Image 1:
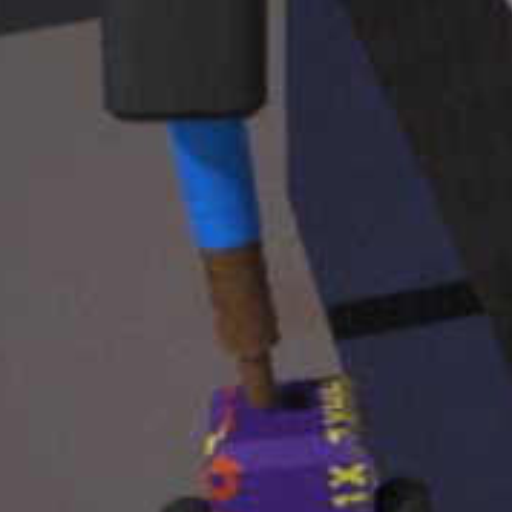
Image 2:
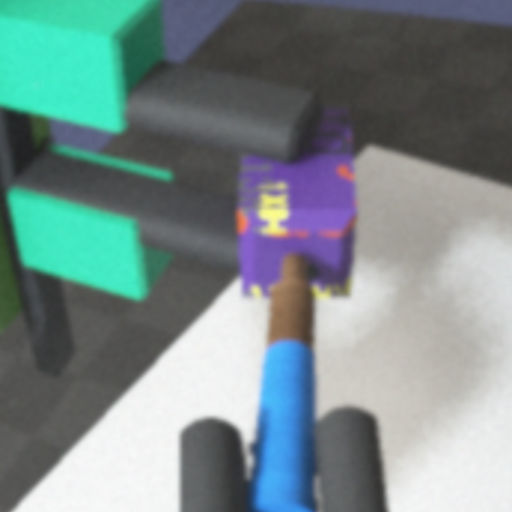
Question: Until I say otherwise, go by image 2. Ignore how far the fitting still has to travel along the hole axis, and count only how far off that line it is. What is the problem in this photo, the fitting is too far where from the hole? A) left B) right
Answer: A

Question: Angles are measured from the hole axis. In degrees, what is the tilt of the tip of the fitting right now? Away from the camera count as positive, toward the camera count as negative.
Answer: +4°

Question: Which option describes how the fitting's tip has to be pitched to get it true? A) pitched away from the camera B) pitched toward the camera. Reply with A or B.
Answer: B

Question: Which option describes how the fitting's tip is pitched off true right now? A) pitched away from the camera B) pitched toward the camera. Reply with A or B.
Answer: A

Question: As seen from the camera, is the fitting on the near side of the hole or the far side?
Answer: near

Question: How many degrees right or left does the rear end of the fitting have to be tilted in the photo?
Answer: 3° right.

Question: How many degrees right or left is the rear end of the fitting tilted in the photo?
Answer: 3° left.

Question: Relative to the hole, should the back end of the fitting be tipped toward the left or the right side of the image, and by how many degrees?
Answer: Toward the right side, 3 degrees
